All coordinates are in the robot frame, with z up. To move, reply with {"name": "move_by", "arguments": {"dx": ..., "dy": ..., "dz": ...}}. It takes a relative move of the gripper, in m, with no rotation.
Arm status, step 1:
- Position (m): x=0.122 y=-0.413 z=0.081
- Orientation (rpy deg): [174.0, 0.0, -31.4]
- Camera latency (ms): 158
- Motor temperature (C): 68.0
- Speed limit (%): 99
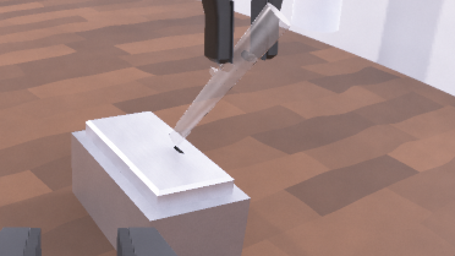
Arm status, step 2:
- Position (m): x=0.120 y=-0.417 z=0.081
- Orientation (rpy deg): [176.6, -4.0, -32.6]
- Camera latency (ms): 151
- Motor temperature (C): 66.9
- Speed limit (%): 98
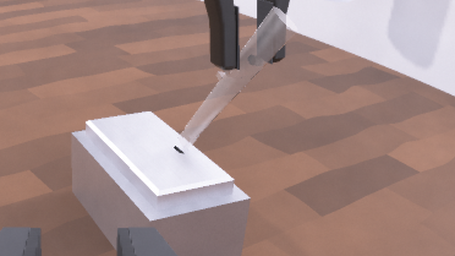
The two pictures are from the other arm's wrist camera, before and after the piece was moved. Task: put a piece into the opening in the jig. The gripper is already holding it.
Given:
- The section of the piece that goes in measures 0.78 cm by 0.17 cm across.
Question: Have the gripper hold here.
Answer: {"name": "move_by", "arguments": {"dx": 0.000, "dy": 0.000, "dz": 0.000}}
